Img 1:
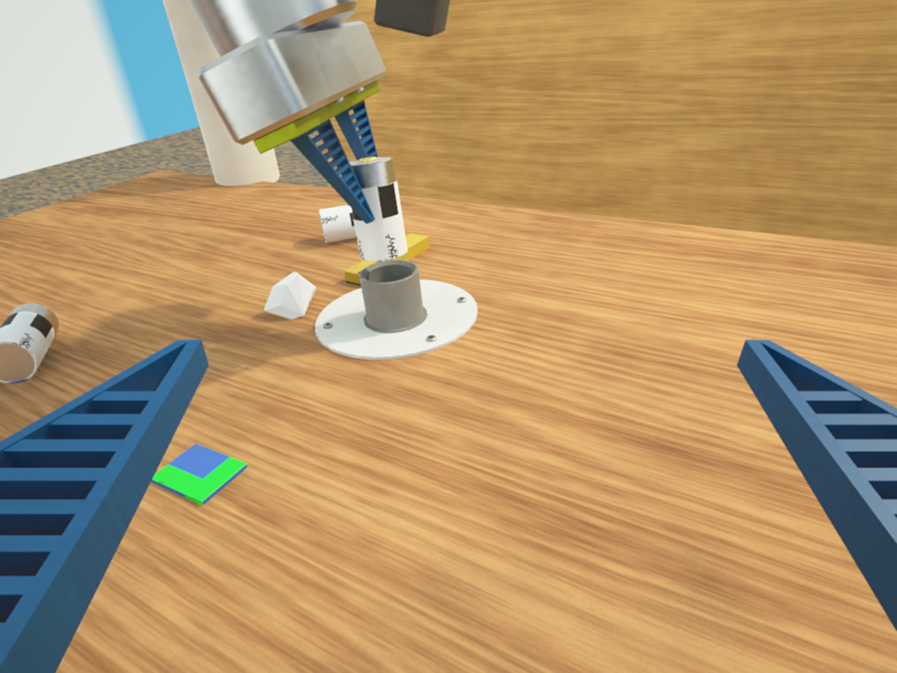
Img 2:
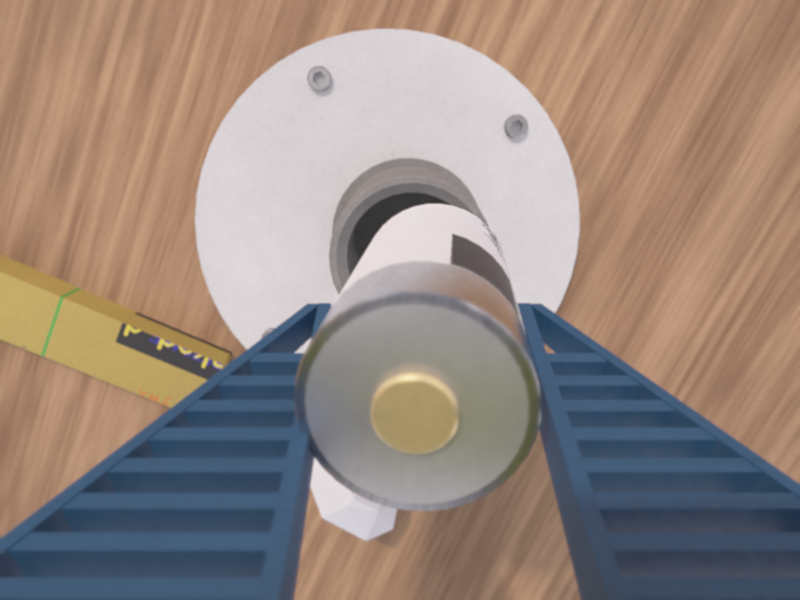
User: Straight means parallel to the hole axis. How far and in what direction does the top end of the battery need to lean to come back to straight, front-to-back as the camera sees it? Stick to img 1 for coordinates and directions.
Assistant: 7.3° toward the camera

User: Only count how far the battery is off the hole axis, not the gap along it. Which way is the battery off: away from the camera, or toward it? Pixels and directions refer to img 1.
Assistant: toward

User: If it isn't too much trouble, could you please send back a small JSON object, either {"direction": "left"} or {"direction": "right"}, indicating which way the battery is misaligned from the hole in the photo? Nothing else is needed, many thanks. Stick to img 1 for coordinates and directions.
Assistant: {"direction": "left"}
